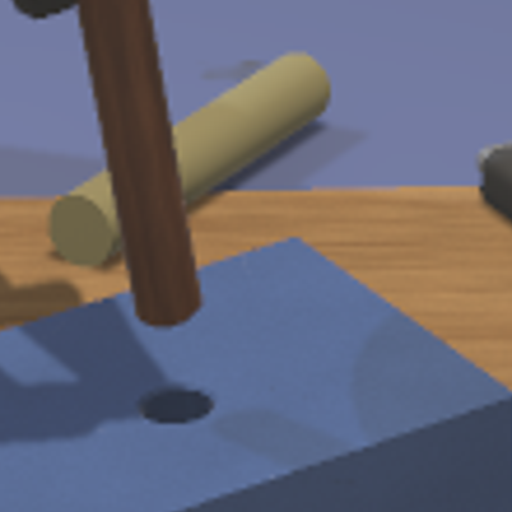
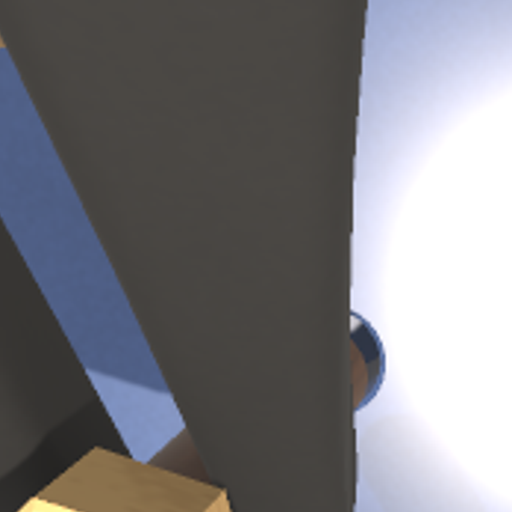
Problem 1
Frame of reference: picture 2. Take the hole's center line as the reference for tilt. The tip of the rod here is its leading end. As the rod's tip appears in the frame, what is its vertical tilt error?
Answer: Tip tilted up
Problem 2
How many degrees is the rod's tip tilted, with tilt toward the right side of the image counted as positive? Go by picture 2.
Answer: 6°
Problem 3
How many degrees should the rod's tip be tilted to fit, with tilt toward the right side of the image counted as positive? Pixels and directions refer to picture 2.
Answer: -6°
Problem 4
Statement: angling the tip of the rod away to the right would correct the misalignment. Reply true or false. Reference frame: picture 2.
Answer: false
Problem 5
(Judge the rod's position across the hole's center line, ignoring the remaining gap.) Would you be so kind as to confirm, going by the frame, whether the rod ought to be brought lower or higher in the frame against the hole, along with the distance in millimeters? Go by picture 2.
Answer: Lower, 1 mm
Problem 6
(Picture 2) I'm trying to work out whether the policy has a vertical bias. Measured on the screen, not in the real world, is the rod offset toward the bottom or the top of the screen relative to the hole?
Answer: Top
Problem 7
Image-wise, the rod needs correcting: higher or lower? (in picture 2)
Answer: Lower
